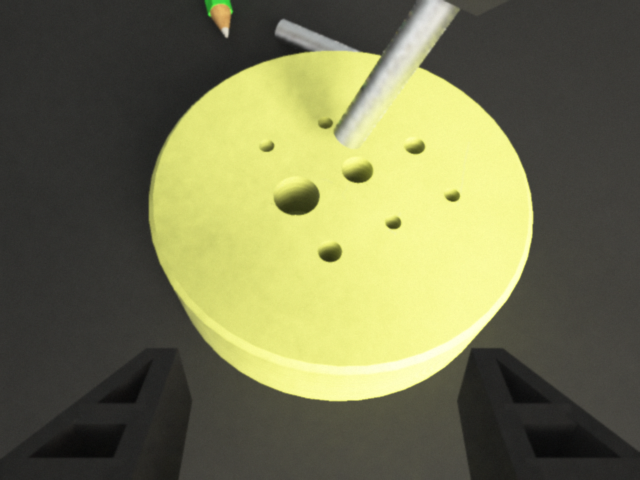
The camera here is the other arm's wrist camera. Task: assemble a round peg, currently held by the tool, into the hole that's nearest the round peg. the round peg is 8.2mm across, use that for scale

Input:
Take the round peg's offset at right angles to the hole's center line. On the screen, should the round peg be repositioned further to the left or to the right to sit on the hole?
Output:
It should be repositioned further to the right.
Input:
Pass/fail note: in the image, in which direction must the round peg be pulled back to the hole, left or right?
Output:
Right
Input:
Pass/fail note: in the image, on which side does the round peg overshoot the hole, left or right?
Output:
Left
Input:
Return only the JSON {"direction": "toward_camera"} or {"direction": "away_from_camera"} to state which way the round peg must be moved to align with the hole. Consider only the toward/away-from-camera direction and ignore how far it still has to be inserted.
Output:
{"direction": "toward_camera"}
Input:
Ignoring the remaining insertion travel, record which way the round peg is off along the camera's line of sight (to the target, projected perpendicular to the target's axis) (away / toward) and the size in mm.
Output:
Away, 3 mm
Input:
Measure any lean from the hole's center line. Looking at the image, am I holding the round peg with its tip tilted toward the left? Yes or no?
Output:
Yes
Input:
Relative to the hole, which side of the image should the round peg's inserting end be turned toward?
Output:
Right
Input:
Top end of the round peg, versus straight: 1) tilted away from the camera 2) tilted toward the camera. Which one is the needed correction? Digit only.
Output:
2
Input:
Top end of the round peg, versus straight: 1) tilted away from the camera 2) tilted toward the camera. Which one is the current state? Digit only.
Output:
1
